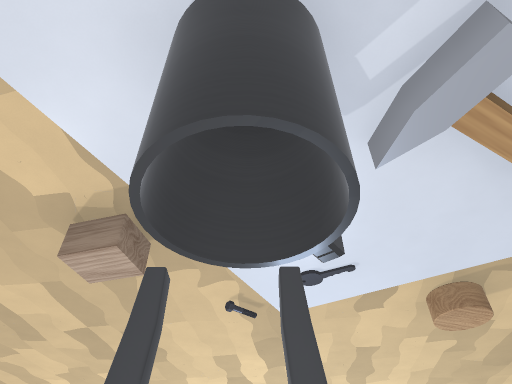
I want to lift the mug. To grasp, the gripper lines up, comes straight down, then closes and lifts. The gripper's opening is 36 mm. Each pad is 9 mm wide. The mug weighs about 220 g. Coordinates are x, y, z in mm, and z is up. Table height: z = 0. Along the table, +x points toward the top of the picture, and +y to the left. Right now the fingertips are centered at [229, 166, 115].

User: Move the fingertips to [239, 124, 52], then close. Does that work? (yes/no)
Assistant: yes

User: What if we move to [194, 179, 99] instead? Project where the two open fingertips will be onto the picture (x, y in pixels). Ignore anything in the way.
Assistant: [158, 284] and [243, 283]
